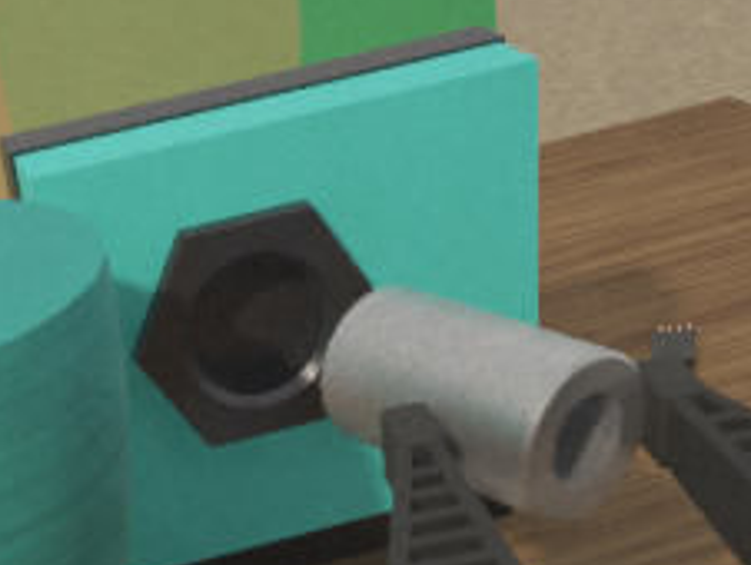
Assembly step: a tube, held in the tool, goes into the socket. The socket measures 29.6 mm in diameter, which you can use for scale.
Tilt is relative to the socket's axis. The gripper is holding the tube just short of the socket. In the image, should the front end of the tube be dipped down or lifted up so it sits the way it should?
up
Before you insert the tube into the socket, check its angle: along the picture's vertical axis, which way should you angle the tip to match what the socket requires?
Up
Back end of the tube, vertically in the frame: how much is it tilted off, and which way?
3°, up
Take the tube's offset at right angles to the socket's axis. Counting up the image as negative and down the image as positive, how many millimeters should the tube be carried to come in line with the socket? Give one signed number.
+6 mm
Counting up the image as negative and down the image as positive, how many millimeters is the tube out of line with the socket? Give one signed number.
-6 mm
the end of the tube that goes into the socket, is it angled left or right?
left
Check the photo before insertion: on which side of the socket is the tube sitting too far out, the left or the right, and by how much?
The right, 11 mm
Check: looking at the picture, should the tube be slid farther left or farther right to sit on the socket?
Farther left
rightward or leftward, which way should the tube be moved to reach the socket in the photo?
leftward
